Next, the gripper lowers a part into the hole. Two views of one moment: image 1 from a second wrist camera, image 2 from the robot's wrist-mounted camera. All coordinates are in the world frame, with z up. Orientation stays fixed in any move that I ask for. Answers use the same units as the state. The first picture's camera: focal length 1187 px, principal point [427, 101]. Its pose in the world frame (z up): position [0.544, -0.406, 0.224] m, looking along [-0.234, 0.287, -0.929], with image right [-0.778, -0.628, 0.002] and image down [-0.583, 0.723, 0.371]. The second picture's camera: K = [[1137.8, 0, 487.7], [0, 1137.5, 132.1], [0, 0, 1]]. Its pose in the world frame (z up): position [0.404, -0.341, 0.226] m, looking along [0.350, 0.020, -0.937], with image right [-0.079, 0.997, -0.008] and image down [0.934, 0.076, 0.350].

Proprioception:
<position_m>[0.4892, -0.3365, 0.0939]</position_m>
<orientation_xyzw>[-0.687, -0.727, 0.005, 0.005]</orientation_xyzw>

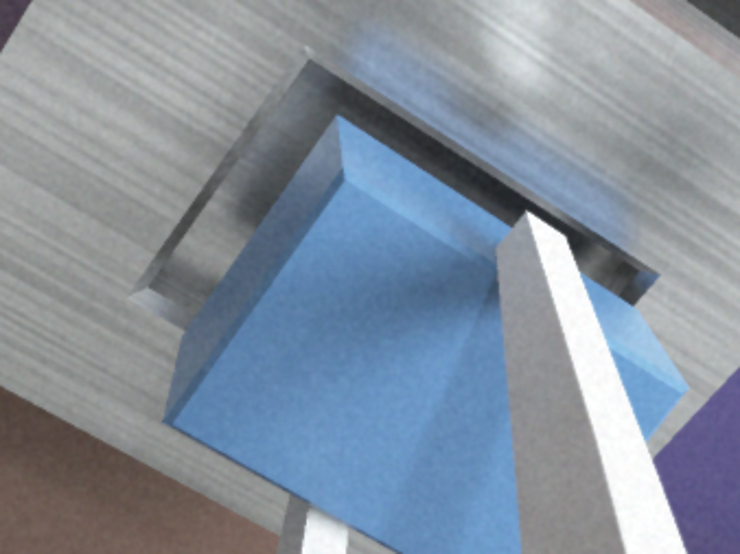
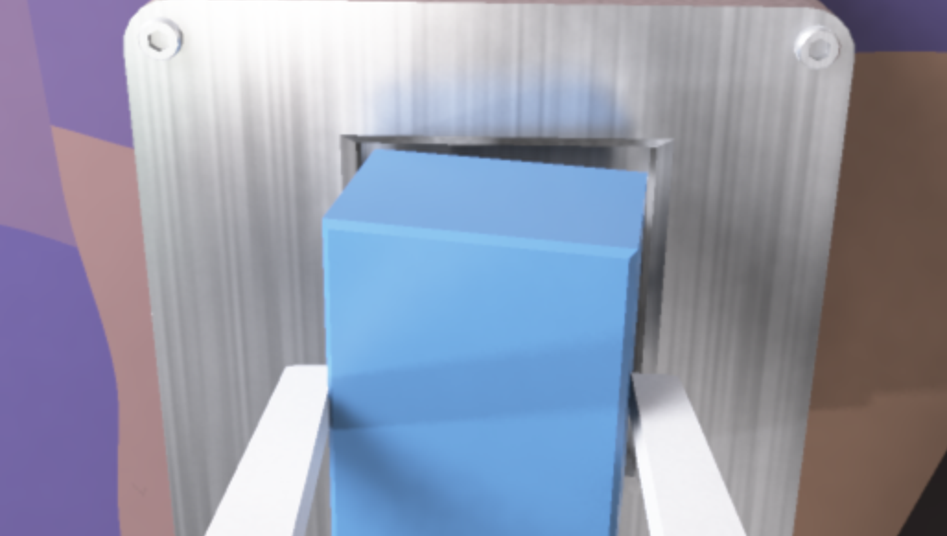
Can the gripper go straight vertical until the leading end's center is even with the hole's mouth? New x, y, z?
[0.4892, -0.3365, 0.0884]

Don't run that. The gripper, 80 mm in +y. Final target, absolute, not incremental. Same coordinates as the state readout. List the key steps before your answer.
Now at [0.4892, -0.3365, 0.0939]
Move by [0.0000, 0.0800, 0.0000]
x: 0.4892 + 0.0000 = 0.4892
y: -0.3365 + 0.0800 = -0.2565
z: 0.0939 + 0.0000 = 0.0939
Answer: [0.4892, -0.2565, 0.0939]
